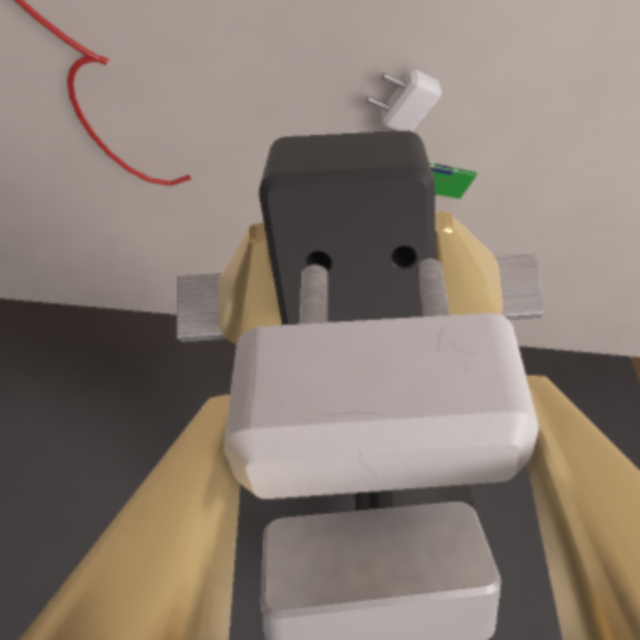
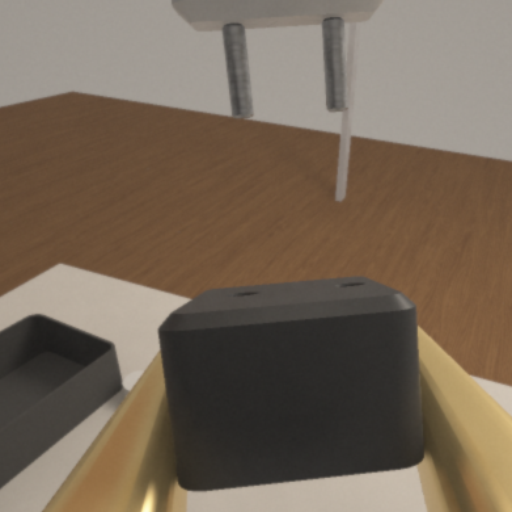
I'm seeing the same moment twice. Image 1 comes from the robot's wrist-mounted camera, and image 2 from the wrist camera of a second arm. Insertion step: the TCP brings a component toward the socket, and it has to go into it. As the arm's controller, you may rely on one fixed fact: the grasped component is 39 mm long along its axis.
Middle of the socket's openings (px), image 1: (361, 260)
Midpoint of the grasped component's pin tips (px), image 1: (372, 270)
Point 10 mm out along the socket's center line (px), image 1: (362, 283)
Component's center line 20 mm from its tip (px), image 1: (377, 359)
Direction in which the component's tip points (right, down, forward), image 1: [-0.08, -0.75, 0.65]
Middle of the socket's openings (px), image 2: (296, 289)
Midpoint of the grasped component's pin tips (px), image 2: (290, 114)
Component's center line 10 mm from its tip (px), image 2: (286, 59)
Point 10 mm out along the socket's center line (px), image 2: (291, 232)
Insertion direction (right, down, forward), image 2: [0.08, 0.98, 0.15]
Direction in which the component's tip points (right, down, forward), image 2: [0.07, 0.94, 0.34]
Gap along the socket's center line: 33.6 mm
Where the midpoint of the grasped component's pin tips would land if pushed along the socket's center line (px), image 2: (305, 281)
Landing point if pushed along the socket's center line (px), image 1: (366, 190)
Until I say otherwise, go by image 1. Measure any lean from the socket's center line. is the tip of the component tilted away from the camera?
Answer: no
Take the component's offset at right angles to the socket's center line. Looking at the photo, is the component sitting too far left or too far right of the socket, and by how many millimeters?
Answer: Too far right, 1.9 mm
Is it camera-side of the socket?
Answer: Yes.
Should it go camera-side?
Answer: No.
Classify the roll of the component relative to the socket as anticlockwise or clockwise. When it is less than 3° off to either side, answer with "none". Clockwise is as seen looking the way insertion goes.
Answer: none
